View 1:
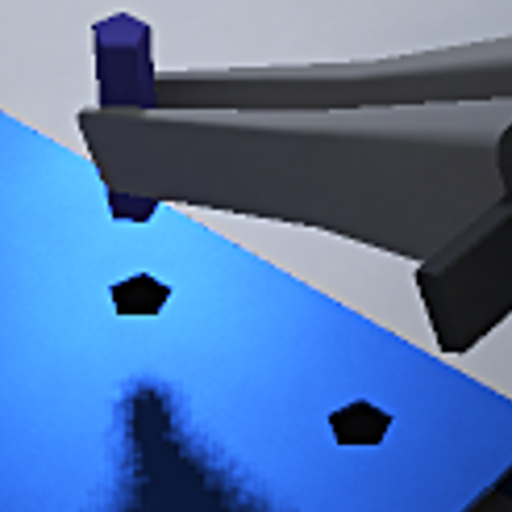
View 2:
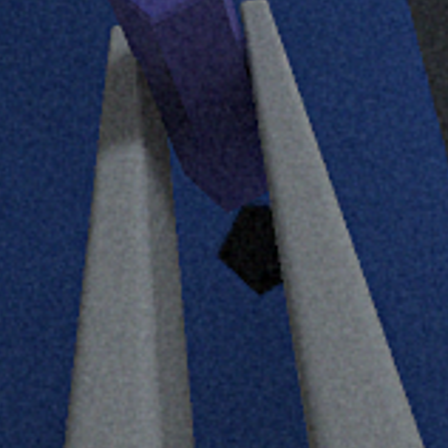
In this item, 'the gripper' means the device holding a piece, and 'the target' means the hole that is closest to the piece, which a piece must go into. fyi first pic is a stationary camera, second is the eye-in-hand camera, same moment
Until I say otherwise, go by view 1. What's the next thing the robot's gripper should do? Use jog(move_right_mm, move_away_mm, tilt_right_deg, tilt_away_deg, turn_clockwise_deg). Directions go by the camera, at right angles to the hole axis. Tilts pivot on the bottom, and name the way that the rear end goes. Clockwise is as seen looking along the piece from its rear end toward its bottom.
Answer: jog(0.0, 0.0, 0, 0, 0)
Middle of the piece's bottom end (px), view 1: [133, 206]
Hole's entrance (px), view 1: [139, 295]
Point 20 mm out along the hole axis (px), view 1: [134, 220]
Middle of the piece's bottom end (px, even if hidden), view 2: [236, 166]
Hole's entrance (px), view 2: [265, 244]
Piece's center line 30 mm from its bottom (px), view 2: [188, 37]
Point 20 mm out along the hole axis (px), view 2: [240, 179]
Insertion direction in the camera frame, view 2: [0.24, 0.54, 0.81]
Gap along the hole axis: 23.6 mm
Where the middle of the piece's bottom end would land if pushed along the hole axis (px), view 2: [266, 244]
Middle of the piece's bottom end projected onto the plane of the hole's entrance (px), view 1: [140, 295]
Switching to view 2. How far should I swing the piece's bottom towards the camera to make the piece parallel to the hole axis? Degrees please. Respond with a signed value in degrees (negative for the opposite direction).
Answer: 0
